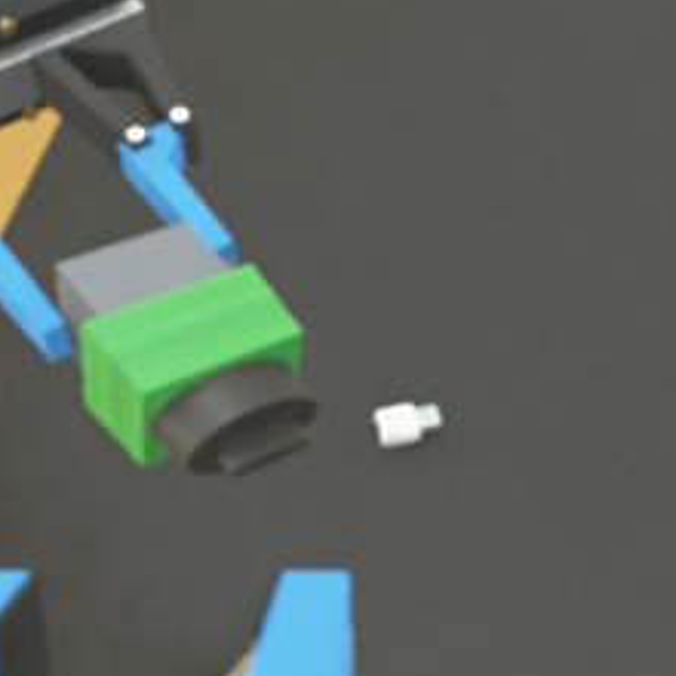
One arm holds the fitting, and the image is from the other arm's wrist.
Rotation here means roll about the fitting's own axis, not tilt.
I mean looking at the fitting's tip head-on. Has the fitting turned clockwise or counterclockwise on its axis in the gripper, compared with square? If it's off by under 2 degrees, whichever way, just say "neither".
Clockwise
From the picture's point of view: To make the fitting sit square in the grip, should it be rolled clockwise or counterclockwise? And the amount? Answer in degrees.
Counterclockwise, 9.5 degrees
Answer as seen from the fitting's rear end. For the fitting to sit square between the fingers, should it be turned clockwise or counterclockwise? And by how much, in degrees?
Clockwise, 9.5 degrees
